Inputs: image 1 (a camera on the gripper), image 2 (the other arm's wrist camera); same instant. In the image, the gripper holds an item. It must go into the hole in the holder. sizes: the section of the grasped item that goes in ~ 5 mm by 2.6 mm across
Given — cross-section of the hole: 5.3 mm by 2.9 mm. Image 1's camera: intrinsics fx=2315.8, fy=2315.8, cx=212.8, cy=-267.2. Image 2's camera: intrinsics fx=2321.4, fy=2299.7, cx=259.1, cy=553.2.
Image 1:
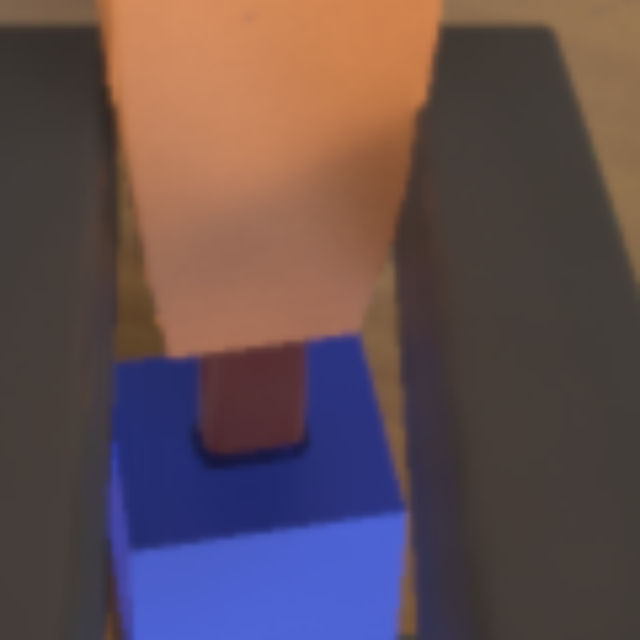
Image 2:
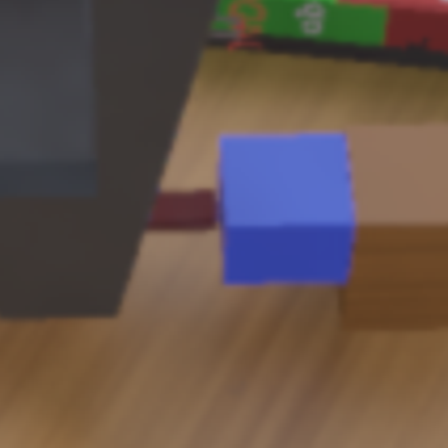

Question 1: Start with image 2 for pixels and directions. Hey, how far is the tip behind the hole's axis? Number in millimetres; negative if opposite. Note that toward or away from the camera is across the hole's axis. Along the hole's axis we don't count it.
0
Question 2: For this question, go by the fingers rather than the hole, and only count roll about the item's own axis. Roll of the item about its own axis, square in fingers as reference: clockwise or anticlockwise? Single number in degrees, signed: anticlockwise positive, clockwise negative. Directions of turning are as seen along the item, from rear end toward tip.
9
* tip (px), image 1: x=252, y=428
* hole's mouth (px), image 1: x=249, y=436
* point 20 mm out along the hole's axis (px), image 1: x=254, y=160
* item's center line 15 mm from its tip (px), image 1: x=254, y=226
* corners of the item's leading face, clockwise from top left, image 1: x=197, y=413, x=297, y=399, x=307, y=443, x=205, y=457
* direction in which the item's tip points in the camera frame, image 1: [0.00, 0.79, 0.61]
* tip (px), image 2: x=216, y=210
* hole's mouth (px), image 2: x=221, y=210
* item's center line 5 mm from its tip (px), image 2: x=173, y=210
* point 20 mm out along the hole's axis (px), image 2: x=48, y=213
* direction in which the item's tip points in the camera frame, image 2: [1.00, -0.03, 0.07]
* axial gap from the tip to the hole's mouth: 1 mm
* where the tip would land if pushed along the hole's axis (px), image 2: x=221, y=209
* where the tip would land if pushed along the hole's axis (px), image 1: x=251, y=435
